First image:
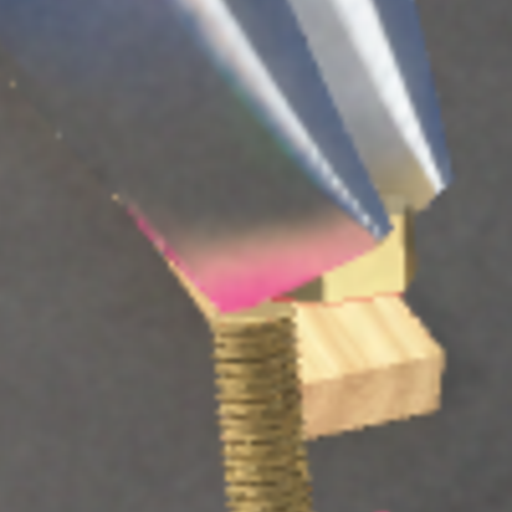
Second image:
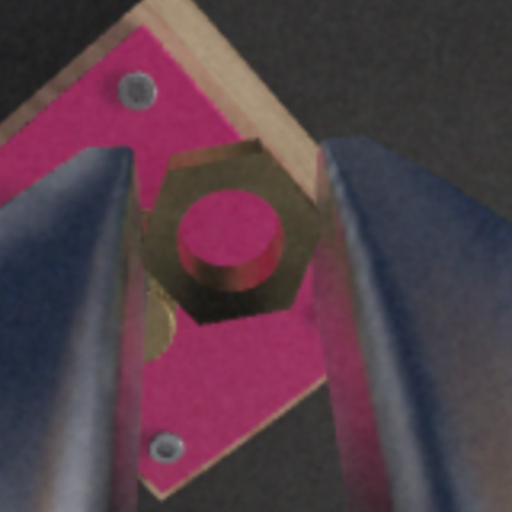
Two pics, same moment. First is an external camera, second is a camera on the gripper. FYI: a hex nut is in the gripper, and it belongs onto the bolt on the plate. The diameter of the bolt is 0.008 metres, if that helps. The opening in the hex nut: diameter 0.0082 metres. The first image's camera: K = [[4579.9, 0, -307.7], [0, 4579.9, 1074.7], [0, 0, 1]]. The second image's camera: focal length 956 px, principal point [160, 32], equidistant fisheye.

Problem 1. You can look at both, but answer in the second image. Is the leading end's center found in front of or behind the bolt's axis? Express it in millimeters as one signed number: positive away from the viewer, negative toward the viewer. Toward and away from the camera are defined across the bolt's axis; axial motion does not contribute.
-11.9
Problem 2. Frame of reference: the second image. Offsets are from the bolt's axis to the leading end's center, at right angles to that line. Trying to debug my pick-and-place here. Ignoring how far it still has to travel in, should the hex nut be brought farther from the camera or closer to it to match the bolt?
Farther
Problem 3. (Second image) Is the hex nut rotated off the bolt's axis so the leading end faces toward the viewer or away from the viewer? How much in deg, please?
1 degree away
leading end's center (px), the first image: [338, 286]
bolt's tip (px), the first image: [252, 308]
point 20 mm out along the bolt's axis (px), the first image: [233, 88]
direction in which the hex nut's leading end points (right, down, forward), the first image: [0.12, 0.92, 0.38]
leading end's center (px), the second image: [227, 219]
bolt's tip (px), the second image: [132, 327]
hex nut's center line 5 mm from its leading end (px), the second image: [229, 235]
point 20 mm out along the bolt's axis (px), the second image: [114, 430]
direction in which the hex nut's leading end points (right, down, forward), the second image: [0.04, -0.06, 1.00]
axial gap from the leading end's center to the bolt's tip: 3.9 mm
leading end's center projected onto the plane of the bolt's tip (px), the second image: [226, 207]
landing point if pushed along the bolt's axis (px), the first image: [341, 330]
